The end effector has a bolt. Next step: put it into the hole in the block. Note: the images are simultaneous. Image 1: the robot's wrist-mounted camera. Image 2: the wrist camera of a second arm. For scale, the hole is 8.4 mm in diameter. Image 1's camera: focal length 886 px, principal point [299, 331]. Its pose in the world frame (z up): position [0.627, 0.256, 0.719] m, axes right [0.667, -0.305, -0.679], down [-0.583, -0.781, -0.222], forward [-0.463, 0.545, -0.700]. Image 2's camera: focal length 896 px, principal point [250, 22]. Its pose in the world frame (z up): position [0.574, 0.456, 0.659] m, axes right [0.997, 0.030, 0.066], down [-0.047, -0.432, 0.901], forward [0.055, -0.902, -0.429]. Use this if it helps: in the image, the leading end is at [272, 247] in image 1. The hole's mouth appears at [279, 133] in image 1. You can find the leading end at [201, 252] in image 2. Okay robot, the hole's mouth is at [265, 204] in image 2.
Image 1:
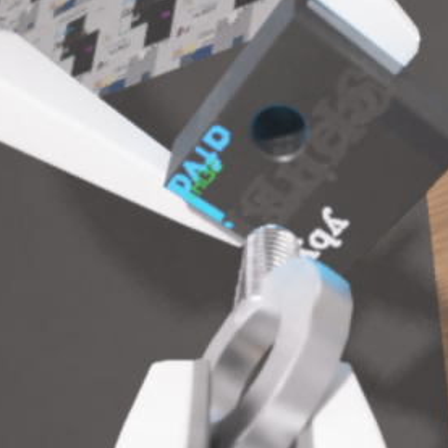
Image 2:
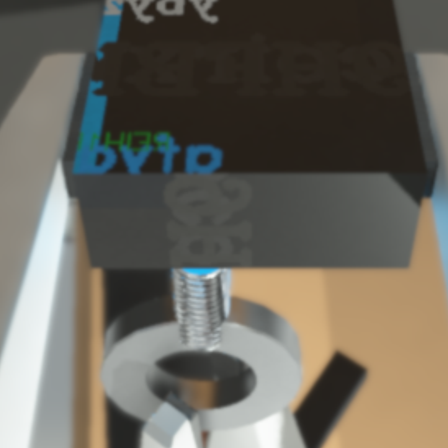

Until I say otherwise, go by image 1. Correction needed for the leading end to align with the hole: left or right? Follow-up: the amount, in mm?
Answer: right, 0.2 mm
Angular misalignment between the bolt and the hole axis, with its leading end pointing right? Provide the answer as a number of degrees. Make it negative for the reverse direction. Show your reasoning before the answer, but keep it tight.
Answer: Leading end at [272, 247]
30 mm back along its center line: [253, 387]
If it were straight, that would be at [266, 387]
The difference has a component of 12.3 px left
At about 8.57 px/mm, that's 12.3 / 8.57 = 1.4 mm
Its rear end leans asin(1.4 / 30) = 3° that way, so its leading end points right
Answer: +3
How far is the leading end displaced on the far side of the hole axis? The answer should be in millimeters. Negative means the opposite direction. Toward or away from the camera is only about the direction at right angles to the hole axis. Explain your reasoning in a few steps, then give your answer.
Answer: Image 1: leading end at [272, 247], hole at [279, 133]
Image 2: leading end at [201, 252], hole at [265, 204]
Let g be the gap along the axis, d the offset away from image 1's camera, and s the offset to the right in image 1
s ≈ -0.2 mm
In image 1 it looks 16.1 mm out along the axis: 0.43 g + 0.9 d = 16.1
In image 2 it looks 6.4 mm out along the axis: 0.62 g - 0.43 d - 0.66 s = 6.4
Solving: g = 16.9 mm, d = 9.8 mm
Answer: +9.8
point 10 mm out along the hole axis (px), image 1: [277, 164]
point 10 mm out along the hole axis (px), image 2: [264, 256]
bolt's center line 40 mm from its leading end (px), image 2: [202, 409]
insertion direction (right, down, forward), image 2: [0.00, -0.76, -0.64]
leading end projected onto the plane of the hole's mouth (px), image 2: [196, 168]
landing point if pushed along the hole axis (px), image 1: [275, 190]
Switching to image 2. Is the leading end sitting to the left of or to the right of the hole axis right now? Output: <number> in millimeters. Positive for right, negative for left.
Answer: -8.0
